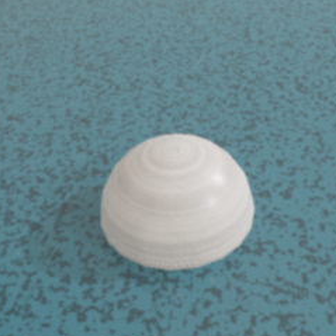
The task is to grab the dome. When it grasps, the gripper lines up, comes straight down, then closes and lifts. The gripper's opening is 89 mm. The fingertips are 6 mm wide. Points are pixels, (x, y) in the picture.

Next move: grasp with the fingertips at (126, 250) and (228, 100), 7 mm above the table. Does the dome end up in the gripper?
Yes.
